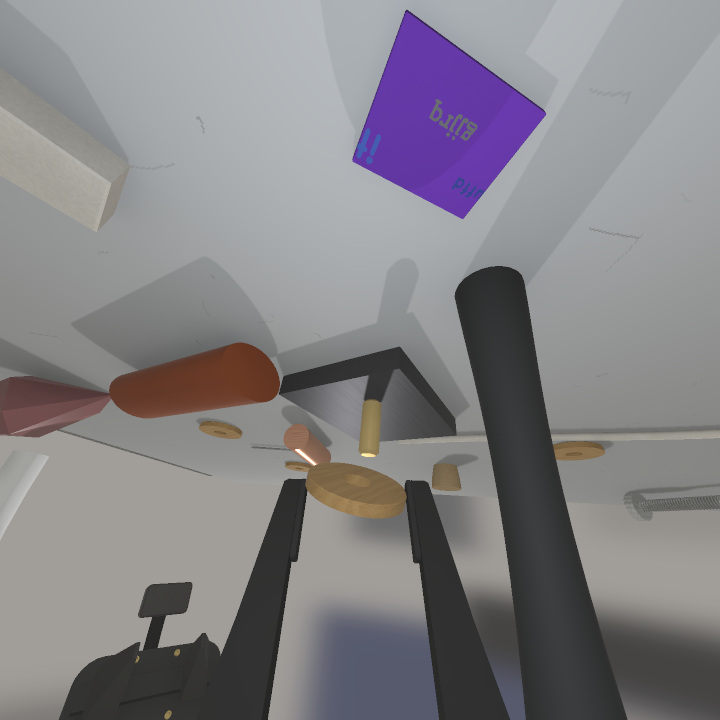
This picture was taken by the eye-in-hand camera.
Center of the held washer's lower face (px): (357, 480)
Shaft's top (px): (368, 455)
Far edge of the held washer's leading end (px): (362, 466)
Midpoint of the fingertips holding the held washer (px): (356, 482)
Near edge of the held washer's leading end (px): (350, 500)
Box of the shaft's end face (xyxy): [361, 453, 375, 457]
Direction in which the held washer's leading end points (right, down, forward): [0.22, -0.98, 0.05]
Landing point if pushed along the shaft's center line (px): (361, 436)
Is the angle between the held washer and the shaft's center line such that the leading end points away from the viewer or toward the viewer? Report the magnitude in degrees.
Toward, 28°
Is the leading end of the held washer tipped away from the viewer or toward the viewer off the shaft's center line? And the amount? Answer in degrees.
Toward, 28°
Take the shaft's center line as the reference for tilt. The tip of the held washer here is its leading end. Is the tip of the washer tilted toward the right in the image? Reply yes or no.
yes
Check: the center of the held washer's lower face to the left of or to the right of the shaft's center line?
Left
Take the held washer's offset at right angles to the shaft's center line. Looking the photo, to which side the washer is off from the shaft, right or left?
Left
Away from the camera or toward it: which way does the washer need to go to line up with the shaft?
away
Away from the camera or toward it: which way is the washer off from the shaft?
toward
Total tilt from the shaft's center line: 29°
